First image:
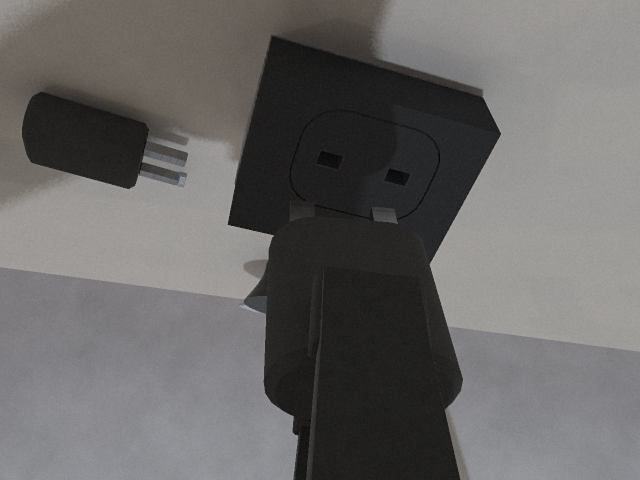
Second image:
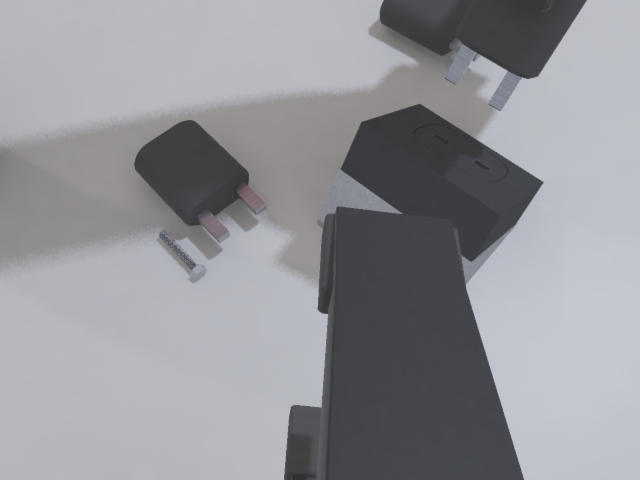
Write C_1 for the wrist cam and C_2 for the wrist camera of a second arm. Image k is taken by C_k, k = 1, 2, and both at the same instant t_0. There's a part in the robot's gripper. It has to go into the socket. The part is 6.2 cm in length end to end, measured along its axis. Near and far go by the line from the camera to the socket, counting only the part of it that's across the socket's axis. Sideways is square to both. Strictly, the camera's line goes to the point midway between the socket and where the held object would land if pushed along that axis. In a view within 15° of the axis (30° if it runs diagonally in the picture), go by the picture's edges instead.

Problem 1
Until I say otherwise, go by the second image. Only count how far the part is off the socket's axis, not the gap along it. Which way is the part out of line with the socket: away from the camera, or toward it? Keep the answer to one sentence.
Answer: It is out of line away from the camera.
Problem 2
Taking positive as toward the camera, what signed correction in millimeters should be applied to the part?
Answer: +3 mm
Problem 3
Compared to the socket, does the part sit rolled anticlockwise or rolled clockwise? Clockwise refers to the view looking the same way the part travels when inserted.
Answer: Anticlockwise
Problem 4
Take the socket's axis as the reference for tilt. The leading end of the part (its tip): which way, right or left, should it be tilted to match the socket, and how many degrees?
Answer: Right, 2°
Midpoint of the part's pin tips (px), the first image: (341, 209)
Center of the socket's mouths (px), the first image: (363, 169)
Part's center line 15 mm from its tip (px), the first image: (346, 243)
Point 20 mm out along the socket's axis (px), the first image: (368, 207)
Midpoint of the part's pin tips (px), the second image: (472, 94)
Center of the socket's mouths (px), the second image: (461, 151)
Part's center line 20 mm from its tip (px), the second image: (497, 52)
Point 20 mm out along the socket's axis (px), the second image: (483, 112)
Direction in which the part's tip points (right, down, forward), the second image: [-0.38, 0.75, 0.55]
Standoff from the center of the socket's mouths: 25 mm
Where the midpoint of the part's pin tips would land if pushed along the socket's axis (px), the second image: (447, 141)
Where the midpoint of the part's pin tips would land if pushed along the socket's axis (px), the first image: (339, 161)
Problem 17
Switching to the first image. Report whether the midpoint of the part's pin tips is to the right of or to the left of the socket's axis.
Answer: Left
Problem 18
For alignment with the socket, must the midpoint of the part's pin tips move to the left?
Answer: No
